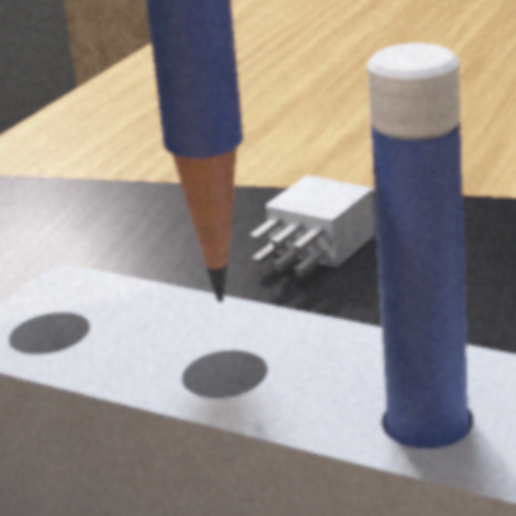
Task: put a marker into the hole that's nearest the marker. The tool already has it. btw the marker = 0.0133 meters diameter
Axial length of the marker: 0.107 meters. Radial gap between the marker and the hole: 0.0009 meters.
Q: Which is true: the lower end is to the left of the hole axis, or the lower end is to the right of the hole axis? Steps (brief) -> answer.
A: Lower end at (220,300), hole at (224,373)
Gap along the axis ≈ 11.6 mm
Pushed straight in, it lands at (226,357)
Its miss has a component of 3.5 px to the right
Scale that way ≈ 5.71 px/mm
Offset = 3.5 / 5.71 = 0.6 mm
Answer: right
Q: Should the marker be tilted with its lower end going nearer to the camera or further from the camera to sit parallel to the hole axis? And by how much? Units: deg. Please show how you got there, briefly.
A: Lower end at (220,300)
50 mm back along its center line: (192,32)
If it were straight, that would be at (190,28)
The difference has a component of 3.3 px nearer to the camera
At about 1.85 px/mm, that's 3.3 / 1.85 = 1.8 mm
Its tail end leans asin(1.8 / 50) = 2° that way, so its lower end points further from the camera
Answer: nearer, 2°
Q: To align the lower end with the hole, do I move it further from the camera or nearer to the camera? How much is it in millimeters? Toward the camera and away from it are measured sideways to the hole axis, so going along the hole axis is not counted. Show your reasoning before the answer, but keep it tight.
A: Lower end at (220,300), hole at (224,373)
Gap along the axis ≈ 11.6 mm
Pushed straight in, it lands at (226,357)
Its miss has a component of 16.0 px further from the camera
Scale that way ≈ 3.08 px/mm
Offset = 16.0 / 3.08 = 5.2 mm
Answer: nearer, 5.2 mm
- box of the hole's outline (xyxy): [181, 349, 267, 398]
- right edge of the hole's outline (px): (267,367)
